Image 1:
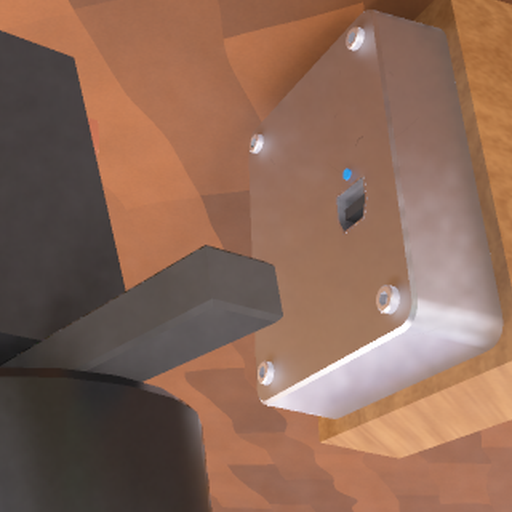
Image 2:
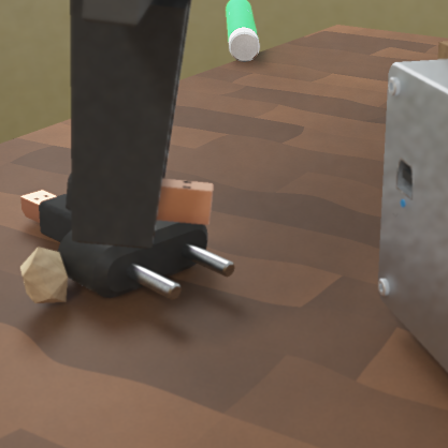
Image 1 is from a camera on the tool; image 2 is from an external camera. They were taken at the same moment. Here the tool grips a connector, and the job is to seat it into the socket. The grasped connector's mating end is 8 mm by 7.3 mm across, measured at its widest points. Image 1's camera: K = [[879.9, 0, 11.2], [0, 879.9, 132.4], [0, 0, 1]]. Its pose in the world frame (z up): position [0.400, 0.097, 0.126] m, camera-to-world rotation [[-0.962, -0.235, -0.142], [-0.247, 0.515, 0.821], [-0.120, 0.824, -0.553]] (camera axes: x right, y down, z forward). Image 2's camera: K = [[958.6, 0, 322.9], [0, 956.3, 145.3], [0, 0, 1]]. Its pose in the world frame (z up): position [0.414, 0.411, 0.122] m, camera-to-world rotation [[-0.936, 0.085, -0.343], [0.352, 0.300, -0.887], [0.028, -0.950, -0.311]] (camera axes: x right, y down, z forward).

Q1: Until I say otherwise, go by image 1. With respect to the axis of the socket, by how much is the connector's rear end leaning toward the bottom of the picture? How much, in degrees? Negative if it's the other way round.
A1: -3
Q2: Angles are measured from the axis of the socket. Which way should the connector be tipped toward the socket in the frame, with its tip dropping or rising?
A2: rising
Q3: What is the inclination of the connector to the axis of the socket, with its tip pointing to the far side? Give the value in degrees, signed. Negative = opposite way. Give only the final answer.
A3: 16
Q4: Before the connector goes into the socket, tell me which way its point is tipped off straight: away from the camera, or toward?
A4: Away
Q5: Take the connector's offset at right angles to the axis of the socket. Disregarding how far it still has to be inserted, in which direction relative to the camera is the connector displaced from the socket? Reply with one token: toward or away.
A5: away
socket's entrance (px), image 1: [351, 206]
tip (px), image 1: [86, 150]
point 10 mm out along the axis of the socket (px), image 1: [299, 193]
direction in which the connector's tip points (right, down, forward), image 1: [0.87, 0.27, 0.42]
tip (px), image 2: [211, 203]
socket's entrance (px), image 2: [405, 177]
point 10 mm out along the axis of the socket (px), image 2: [366, 181]
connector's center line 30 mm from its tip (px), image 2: [72, 189]
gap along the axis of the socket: 48.2 mm
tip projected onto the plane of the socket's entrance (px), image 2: [410, 181]
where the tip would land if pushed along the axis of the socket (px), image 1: [342, 212]
